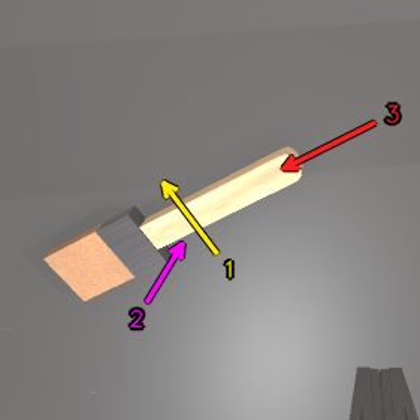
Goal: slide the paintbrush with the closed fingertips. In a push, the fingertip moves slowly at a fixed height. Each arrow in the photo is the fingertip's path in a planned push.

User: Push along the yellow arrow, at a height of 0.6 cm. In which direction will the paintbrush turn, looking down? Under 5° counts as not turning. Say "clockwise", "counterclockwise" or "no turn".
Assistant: counterclockwise
